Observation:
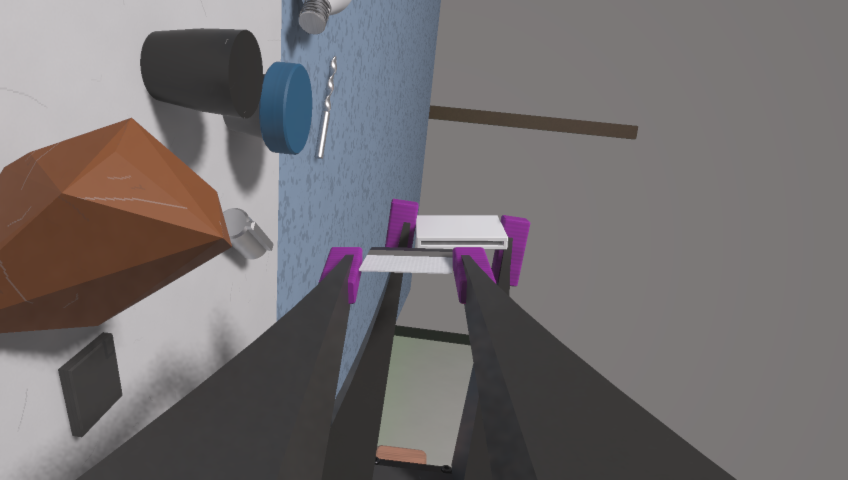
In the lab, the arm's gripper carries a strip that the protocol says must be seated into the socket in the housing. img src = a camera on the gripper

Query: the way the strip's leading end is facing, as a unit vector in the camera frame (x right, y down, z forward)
[0.06, -0.25, 0.97]
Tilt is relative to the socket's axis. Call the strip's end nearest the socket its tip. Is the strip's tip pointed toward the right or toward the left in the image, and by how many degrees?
Toward the right, 4°
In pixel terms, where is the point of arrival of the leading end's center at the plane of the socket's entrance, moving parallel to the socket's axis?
(411, 244)
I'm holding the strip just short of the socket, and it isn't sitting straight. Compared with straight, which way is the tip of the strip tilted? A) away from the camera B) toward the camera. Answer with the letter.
A
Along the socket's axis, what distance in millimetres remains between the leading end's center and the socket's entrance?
3.9 mm
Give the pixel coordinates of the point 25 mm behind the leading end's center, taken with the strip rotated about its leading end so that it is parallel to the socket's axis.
(412, 279)
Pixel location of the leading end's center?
(411, 248)
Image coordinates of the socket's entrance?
(462, 243)
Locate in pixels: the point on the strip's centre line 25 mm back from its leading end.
(405, 270)
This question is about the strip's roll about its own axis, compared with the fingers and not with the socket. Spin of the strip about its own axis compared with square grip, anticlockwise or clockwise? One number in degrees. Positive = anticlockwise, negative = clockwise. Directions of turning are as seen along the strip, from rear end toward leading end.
0
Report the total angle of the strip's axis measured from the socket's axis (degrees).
8°
